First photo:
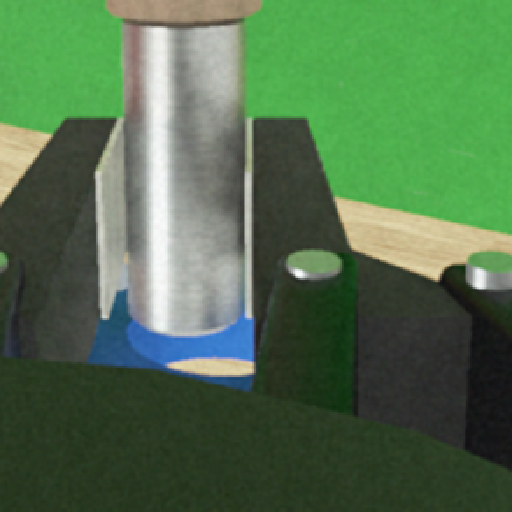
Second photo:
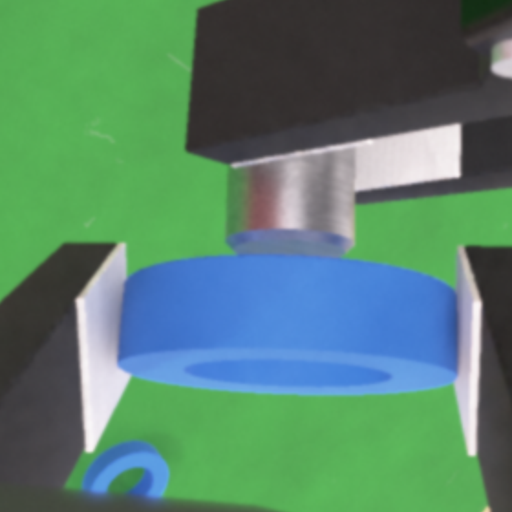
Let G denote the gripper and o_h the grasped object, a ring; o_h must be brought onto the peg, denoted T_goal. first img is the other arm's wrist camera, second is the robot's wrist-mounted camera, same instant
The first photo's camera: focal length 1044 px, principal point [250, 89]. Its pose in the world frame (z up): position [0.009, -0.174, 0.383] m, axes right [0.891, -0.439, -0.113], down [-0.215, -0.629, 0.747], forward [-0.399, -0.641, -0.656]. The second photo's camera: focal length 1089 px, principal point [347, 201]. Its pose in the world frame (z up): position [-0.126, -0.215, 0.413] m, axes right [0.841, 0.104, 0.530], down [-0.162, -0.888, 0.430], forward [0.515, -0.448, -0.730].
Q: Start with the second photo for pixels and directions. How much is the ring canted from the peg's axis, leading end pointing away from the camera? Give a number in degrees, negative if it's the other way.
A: 2

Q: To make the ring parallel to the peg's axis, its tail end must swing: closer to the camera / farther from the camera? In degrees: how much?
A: 2° farther

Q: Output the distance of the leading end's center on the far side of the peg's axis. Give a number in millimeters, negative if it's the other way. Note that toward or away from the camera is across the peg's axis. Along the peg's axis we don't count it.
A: 5.6

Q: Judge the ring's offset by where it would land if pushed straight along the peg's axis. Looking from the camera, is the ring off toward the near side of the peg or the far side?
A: Far side

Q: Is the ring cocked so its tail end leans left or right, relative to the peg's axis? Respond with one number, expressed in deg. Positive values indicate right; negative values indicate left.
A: -1

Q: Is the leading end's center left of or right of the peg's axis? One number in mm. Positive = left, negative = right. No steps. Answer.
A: -0.4

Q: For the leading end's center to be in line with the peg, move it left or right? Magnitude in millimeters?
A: 0.4 mm left
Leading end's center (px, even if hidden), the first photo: [220, 331]
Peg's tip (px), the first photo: [187, 313]
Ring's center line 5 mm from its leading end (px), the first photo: [219, 364]
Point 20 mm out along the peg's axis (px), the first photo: [189, 445]
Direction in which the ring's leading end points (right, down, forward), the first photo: [0.04, -0.98, -0.20]
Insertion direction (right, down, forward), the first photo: [0.00, -0.98, -0.21]
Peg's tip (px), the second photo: [289, 251]
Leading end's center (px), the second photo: [291, 292]
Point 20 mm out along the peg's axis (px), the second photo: [285, 414]
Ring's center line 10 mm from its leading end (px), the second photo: [288, 370]
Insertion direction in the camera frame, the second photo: [0.01, -0.97, 0.25]
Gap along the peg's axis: 4.3 mm
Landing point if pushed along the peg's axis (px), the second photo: [292, 260]
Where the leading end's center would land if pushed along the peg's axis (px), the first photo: [220, 303]

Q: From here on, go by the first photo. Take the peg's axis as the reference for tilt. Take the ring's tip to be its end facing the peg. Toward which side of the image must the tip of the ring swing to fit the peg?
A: Left

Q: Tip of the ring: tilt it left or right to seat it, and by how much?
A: Left by 2°
